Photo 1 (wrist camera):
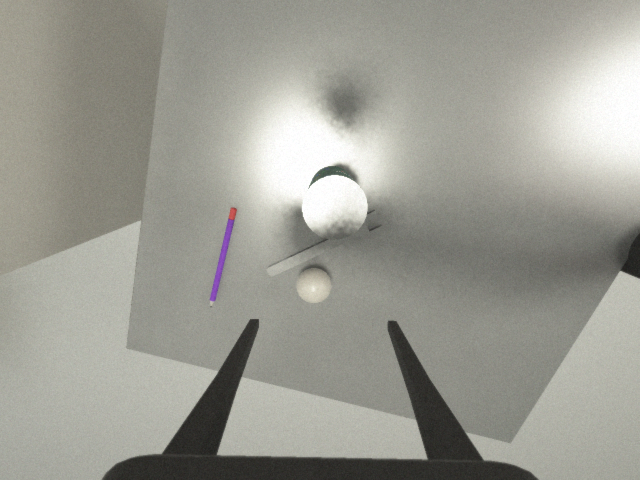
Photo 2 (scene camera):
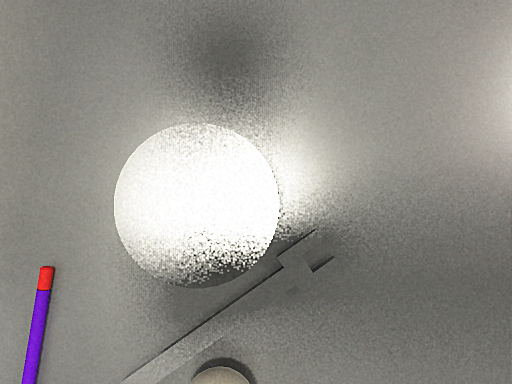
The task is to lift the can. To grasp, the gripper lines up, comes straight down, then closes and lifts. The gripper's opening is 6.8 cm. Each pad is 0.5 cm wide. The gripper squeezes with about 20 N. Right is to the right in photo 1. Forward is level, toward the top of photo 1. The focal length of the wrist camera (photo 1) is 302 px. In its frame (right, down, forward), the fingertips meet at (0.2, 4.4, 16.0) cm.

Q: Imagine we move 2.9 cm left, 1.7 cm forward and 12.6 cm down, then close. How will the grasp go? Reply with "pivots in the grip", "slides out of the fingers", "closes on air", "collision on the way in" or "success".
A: collision on the way in
